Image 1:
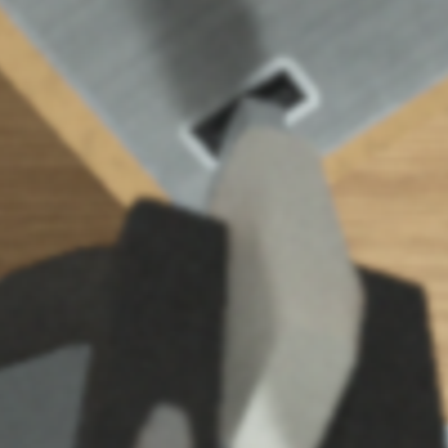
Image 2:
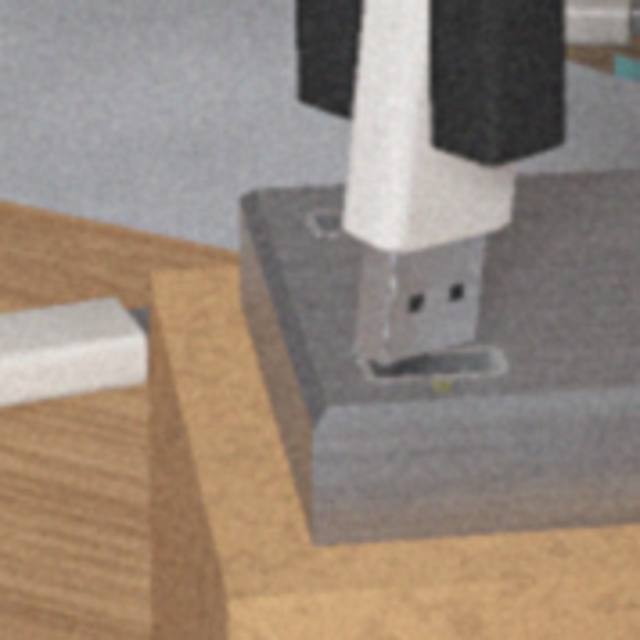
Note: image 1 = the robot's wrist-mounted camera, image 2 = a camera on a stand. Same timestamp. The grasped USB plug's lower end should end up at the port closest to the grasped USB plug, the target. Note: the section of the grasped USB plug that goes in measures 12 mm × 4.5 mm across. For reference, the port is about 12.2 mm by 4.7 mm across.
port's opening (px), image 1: (248, 114)
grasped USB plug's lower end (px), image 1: (243, 153)
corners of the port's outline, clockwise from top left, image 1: (186, 130), (284, 64), (311, 98), (214, 162)
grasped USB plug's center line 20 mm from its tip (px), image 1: (262, 249)
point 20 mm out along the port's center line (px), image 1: (253, 216)
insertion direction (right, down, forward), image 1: [-0.03, -0.46, 0.89]
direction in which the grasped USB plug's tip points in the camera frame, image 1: [-0.10, -0.40, 0.91]
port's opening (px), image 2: (433, 364)
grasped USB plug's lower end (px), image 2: (414, 345)
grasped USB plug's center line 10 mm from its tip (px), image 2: (424, 247)
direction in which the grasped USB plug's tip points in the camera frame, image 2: [-0.10, 0.97, 0.20]
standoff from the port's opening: 3.0 mm
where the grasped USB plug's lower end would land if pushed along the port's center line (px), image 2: (413, 374)
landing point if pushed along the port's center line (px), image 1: (242, 139)
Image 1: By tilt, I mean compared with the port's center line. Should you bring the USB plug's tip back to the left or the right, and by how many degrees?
The right, 4°
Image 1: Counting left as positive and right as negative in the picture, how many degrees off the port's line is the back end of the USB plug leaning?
-4°
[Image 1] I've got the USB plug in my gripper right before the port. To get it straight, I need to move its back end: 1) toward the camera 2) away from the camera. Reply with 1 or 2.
2
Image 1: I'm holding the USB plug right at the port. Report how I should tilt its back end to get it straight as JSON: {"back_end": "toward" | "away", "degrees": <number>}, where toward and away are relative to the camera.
{"back_end": "away", "degrees": 3}
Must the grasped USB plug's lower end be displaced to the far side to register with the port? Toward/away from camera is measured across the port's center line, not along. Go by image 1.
no
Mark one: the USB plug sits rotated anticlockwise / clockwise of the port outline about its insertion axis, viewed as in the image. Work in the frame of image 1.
anticlockwise
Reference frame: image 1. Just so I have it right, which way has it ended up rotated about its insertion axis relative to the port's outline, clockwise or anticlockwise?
Anticlockwise
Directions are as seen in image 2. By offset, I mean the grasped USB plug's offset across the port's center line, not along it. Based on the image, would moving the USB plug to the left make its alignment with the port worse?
Yes
